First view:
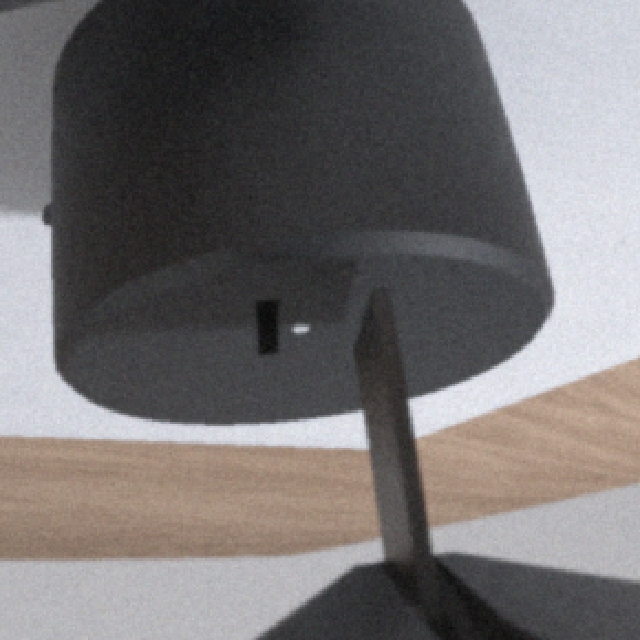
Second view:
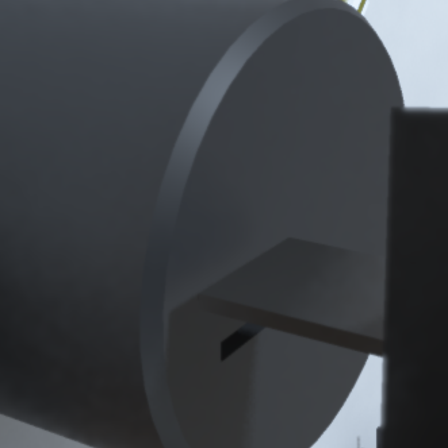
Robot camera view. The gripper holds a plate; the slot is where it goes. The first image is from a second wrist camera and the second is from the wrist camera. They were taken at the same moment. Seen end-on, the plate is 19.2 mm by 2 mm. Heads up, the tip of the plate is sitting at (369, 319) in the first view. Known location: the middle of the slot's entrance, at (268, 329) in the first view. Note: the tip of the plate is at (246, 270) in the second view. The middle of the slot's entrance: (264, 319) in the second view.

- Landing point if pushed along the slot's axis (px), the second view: (222, 264)
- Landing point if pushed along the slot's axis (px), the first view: (365, 293)
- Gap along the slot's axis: 3.5 mm
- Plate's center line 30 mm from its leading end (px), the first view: (408, 571)
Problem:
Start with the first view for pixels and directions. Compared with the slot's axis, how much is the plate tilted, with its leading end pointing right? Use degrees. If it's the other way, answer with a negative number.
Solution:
0.0
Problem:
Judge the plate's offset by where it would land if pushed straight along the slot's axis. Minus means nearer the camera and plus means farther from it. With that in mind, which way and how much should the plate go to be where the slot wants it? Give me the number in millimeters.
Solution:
+7.7 mm
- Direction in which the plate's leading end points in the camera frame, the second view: [-0.91, -0.14, 0.38]
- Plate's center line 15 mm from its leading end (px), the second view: (355, 295)
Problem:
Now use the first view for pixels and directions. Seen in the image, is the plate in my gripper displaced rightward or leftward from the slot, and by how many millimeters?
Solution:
Rightward, 12.7 mm
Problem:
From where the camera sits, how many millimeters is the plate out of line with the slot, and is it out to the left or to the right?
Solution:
12.7 mm, to the right
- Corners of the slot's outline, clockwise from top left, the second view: (220, 342), (301, 281), (301, 299), (221, 362)
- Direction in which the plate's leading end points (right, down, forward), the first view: [-0.12, -0.97, 0.21]
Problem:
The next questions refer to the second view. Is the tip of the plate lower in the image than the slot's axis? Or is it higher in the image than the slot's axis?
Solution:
Higher
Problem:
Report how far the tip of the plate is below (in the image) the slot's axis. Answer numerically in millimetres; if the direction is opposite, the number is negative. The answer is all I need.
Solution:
-5.5
